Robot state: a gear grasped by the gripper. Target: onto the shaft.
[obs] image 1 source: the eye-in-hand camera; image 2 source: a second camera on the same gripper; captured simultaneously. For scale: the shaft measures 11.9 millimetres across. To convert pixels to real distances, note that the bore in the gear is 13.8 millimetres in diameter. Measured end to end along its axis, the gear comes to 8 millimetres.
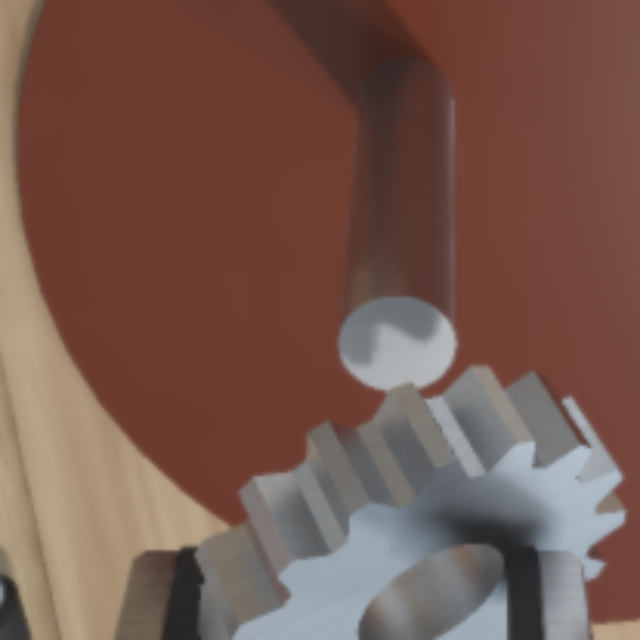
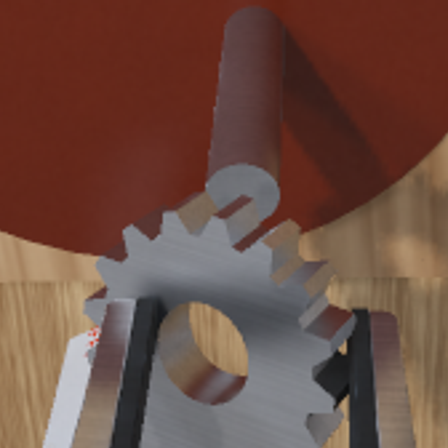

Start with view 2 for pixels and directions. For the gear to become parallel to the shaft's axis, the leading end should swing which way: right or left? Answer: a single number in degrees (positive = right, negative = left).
-27
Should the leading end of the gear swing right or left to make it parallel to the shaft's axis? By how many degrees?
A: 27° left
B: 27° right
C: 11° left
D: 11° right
A
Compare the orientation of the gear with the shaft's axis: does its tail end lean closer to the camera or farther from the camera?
closer
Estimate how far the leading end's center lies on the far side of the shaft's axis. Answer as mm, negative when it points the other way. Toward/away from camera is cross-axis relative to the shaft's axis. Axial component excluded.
1.4
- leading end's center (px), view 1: (390, 520)
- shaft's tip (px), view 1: (397, 344)
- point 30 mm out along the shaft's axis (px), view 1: (389, 562)
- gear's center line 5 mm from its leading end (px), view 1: (415, 567)
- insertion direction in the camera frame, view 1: [0.00, -0.40, 0.92]
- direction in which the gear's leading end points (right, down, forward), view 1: [-0.45, -0.57, 0.69]
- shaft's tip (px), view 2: (242, 195)
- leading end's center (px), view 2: (232, 326)
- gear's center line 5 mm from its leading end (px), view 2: (214, 342)
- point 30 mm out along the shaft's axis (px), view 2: (231, 338)
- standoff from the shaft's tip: 26.5 mm
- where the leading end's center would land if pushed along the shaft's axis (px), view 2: (241, 201)
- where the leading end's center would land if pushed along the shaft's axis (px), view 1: (396, 333)
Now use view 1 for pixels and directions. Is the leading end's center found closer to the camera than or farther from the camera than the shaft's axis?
closer
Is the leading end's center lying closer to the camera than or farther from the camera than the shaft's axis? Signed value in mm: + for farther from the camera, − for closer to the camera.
-1.4
